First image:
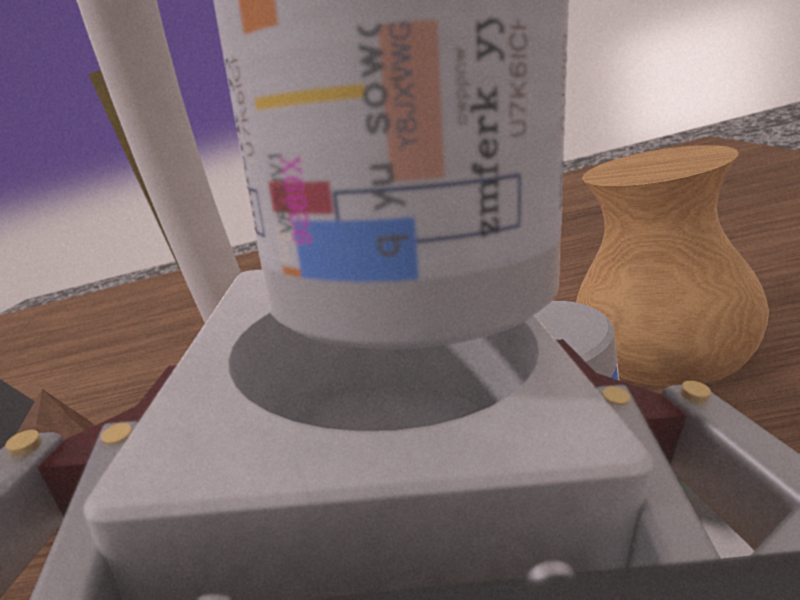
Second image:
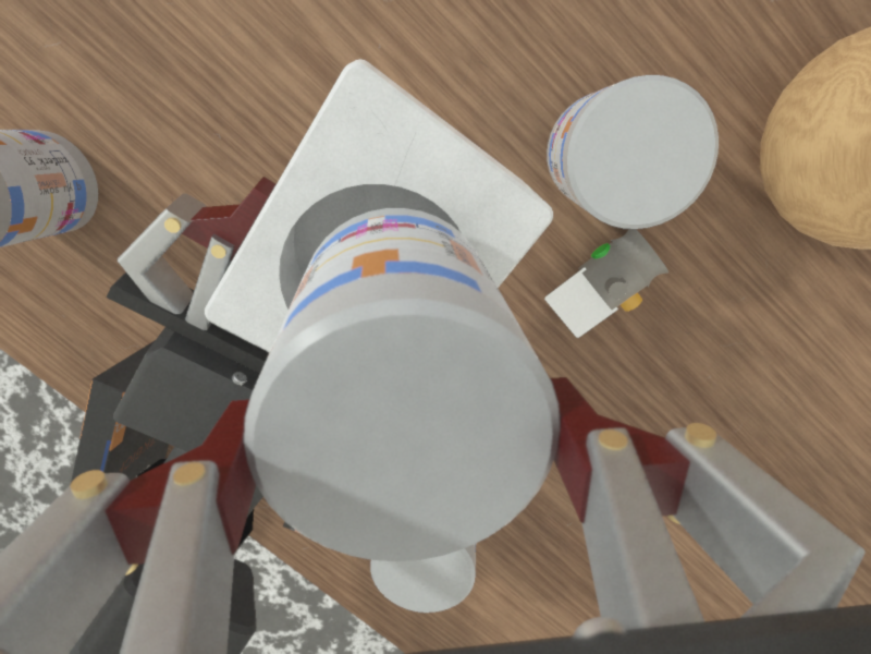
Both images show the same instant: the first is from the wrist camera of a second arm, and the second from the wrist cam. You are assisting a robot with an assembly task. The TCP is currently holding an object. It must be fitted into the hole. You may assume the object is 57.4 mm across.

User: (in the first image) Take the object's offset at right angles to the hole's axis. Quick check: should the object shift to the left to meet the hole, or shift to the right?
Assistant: It should shift to the left.

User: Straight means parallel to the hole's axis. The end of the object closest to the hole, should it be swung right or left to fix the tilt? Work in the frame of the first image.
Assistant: It should be swung left.

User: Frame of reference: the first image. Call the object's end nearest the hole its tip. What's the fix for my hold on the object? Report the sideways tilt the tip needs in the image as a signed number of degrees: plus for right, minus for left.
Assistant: -3°

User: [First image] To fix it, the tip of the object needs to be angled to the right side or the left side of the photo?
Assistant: It needs to be angled to the left side.

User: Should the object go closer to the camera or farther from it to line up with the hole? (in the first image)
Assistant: Closer

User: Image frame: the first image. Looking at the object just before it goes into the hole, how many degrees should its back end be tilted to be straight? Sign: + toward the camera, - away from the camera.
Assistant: +3°
